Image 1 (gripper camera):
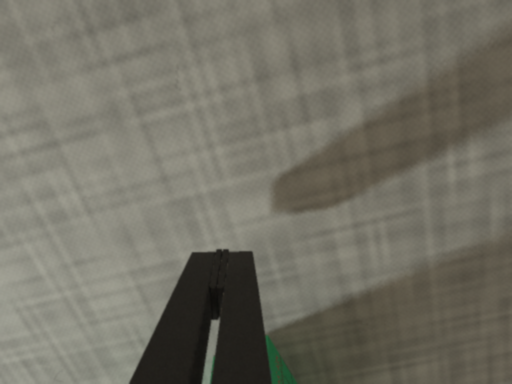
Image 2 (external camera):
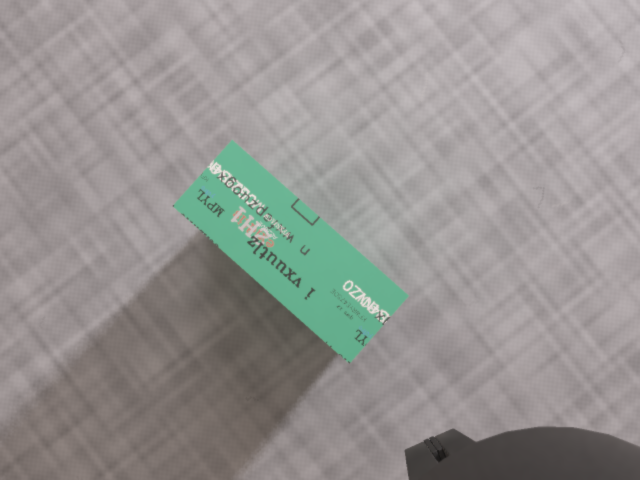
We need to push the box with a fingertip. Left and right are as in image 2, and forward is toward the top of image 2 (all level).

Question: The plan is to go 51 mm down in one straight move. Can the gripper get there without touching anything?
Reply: No.
